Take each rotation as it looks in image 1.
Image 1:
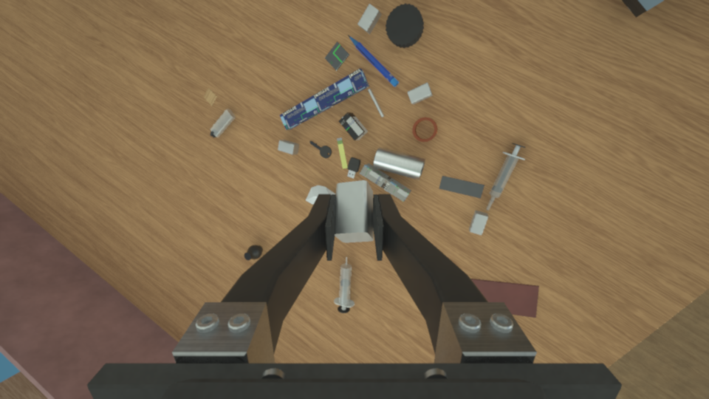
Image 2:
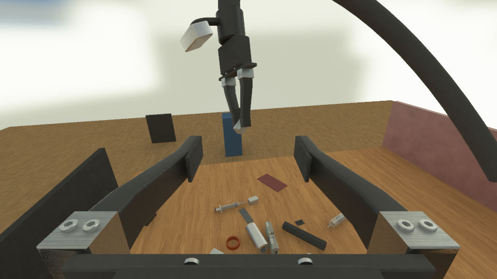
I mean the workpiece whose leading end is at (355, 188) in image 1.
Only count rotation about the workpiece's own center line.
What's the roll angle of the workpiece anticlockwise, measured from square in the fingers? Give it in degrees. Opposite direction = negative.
+15.9
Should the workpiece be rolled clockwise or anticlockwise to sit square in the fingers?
clockwise
